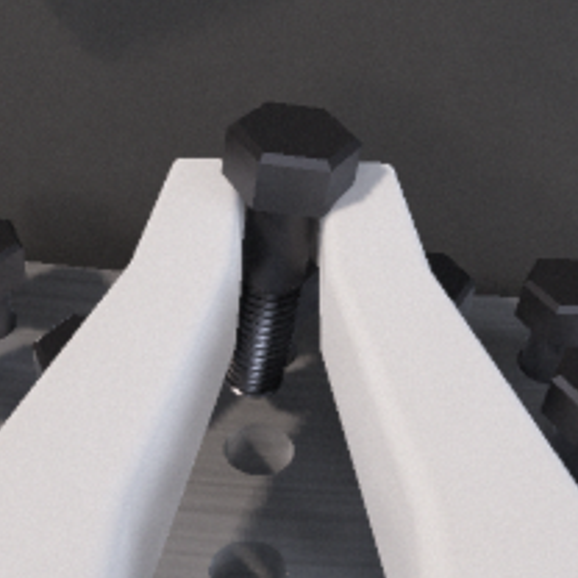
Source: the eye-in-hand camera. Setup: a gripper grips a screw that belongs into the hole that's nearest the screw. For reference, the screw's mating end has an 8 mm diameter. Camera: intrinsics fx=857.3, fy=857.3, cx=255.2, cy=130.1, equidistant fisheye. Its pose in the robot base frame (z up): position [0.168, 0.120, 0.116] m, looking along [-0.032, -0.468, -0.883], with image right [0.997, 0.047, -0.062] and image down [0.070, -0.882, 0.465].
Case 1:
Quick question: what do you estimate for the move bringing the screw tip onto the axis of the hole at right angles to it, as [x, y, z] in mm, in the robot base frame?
[1.5, 0.0, 6.2]

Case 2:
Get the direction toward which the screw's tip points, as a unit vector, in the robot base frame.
[-0.08, -1.00, -0.03]

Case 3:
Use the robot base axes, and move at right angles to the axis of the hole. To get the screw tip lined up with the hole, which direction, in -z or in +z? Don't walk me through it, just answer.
+z

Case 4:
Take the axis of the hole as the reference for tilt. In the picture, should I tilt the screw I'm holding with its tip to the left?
No

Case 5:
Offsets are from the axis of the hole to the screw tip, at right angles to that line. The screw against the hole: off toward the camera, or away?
away

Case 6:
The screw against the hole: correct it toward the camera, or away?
toward the camera

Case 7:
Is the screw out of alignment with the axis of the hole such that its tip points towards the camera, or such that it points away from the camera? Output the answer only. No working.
away

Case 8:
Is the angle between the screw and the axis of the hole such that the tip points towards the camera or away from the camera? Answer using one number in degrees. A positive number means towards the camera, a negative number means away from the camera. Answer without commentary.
-2

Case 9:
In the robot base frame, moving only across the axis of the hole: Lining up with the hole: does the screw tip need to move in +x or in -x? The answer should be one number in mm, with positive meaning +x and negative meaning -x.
+2
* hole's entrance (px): [258, 449]
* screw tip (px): [252, 377]
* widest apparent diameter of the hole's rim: 70 px
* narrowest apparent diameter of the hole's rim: 51 px
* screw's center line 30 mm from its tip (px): [286, 186]
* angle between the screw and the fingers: 90°
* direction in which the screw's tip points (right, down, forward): [-0.12, 0.86, 0.49]

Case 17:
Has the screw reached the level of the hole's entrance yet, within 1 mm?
no
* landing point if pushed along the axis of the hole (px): [250, 414]
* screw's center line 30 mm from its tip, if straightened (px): [264, 180]
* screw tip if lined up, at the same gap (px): [261, 413]
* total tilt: 5°
